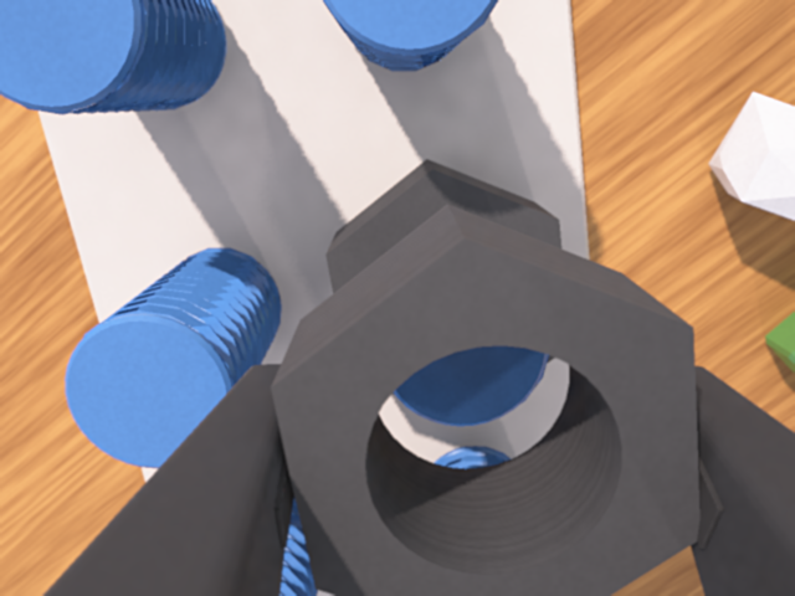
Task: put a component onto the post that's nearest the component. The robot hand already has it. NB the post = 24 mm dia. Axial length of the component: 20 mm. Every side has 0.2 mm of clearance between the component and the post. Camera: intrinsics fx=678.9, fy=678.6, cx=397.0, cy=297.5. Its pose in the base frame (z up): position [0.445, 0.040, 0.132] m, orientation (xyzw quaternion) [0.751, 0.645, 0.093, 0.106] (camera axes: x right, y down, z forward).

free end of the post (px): (464,351)
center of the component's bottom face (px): (470,380)
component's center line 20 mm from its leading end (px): (492,464)
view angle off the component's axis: 24 deg
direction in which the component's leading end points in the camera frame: [0.00, -0.28, 0.96]
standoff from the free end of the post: 8.0 mm
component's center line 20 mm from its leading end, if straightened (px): (492,464)

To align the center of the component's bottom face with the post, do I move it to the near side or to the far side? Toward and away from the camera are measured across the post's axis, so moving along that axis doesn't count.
near side

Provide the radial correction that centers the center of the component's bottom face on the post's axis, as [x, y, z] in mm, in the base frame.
[-0.9, 0.1, 0.0]

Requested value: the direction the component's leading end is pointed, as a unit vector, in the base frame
[0.00, 0.00, -1.00]
